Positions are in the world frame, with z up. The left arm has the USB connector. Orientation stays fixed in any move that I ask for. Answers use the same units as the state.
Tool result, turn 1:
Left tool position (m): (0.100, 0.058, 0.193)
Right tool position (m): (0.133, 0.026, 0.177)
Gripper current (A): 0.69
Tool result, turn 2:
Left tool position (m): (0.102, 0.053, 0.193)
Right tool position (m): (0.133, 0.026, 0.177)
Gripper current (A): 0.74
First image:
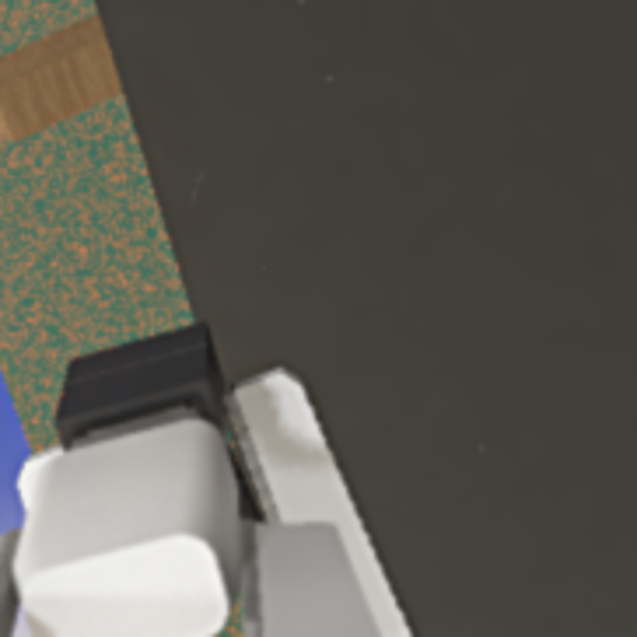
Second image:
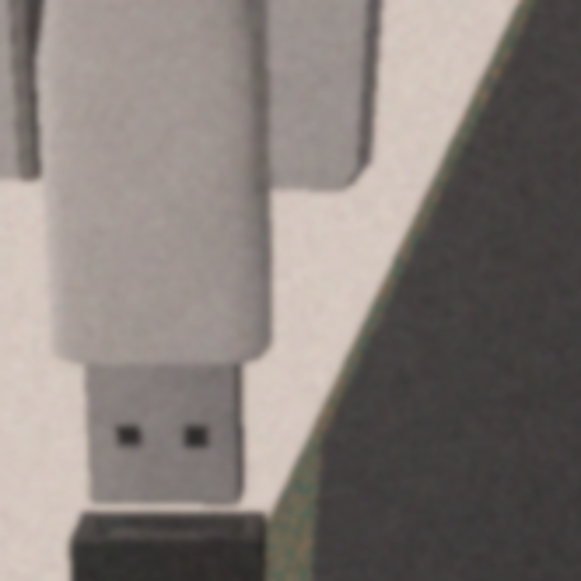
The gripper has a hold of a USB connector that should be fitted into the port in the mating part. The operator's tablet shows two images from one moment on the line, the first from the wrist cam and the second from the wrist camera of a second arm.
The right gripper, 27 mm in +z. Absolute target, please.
(0.133, 0.026, 0.204)
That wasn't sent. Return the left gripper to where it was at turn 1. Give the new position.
(0.100, 0.058, 0.193)
